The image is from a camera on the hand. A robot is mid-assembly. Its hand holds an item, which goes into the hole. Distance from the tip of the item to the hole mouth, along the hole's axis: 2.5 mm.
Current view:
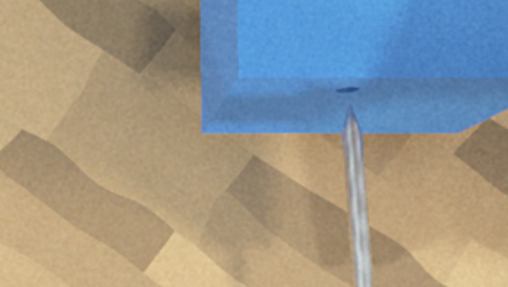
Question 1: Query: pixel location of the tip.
[349, 104]
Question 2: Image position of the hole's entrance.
[347, 90]
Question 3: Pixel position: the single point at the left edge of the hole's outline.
[336, 91]
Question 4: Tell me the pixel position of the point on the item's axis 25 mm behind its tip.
[361, 265]
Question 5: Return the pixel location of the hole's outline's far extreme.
[347, 93]
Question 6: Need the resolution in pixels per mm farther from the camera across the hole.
1.6
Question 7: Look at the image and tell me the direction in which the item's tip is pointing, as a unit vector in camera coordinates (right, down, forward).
[-0.04, -0.99, 0.12]
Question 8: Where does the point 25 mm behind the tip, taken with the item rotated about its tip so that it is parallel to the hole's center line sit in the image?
[352, 266]
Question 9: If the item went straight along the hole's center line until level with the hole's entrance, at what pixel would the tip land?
[349, 88]
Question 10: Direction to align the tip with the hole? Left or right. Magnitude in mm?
left, 0.2 mm
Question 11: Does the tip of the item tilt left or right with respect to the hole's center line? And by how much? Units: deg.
left, 3 degrees
